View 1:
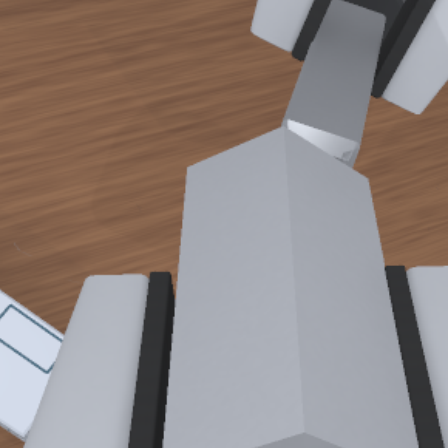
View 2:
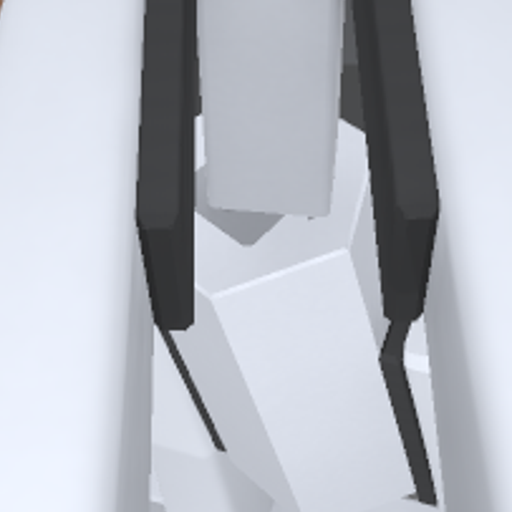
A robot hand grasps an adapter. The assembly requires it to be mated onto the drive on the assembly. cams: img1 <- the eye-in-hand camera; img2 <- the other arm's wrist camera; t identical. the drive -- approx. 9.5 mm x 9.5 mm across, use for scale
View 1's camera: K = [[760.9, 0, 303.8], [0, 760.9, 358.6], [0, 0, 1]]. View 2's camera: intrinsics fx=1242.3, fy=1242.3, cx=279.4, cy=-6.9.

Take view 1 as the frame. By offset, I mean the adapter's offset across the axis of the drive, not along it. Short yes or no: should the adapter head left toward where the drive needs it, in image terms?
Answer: No
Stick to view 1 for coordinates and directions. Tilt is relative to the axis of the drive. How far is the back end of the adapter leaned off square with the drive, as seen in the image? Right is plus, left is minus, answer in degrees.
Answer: 12°
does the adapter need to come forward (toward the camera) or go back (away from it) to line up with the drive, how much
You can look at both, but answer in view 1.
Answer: forward, 3 mm
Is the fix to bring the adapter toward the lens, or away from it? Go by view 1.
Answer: Toward the lens, 3 mm.
